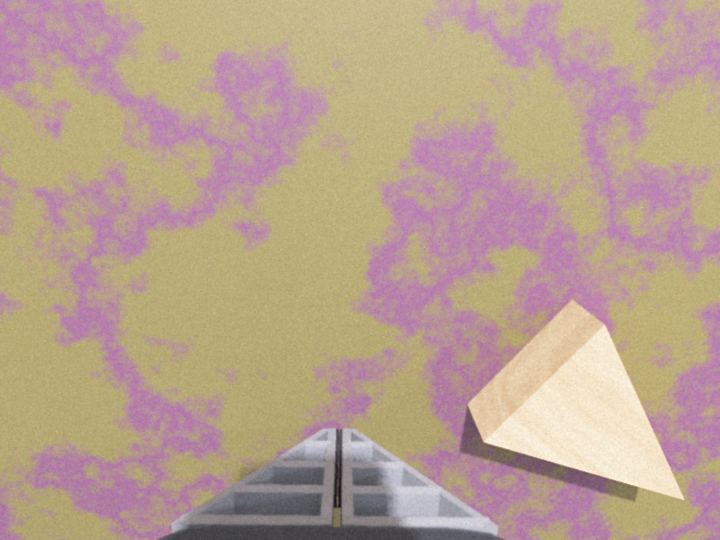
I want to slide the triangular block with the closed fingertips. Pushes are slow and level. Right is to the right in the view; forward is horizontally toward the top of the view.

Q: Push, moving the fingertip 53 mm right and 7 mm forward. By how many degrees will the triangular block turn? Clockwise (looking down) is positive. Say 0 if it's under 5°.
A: 0

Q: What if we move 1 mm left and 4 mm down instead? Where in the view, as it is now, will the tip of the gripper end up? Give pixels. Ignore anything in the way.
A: (337, 435)
